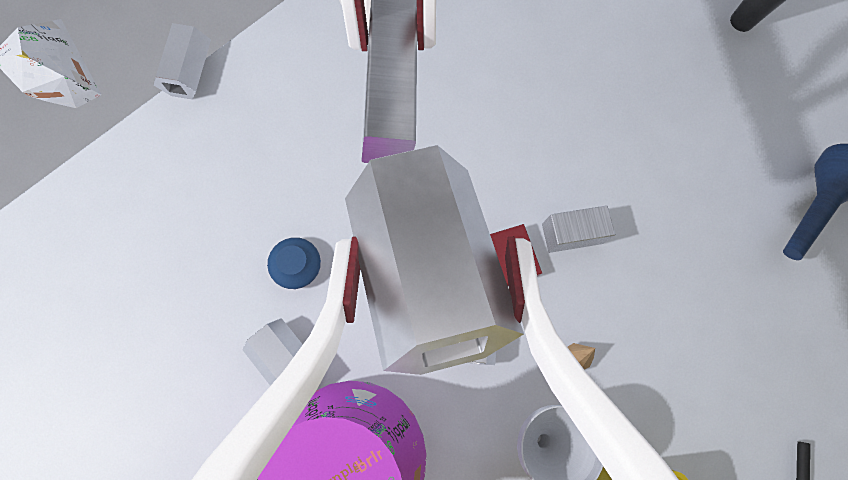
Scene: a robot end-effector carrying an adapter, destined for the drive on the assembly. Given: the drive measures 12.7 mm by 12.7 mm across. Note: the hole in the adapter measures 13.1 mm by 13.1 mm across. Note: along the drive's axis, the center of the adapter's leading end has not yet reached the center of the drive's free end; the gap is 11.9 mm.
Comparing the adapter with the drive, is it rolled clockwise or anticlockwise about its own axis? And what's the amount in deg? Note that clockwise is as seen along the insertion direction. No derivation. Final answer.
10° anticlockwise
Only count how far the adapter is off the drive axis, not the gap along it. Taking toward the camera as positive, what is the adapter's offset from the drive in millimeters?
6.3 mm
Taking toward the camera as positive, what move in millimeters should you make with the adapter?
-6.3 mm
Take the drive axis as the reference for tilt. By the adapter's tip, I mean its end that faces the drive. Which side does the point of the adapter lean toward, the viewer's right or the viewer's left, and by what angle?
The viewer's left, 14°
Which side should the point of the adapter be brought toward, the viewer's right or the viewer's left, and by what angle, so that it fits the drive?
The viewer's right, 14°
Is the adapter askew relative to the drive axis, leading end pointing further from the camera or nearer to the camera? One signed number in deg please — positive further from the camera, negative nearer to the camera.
5
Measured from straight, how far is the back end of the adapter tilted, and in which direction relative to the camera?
5°, toward the camera
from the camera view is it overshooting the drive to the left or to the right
to the right
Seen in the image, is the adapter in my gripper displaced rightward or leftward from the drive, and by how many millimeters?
Rightward, 4.7 mm
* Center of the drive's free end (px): [387, 152]
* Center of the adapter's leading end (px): [406, 183]
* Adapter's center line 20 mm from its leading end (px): [428, 259]
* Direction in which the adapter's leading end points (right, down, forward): [-0.25, -0.87, 0.42]
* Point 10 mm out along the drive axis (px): [386, 187]
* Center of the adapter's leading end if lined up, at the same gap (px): [386, 194]
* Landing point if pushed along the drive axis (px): [407, 139]
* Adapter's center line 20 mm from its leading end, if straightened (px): [405, 264]
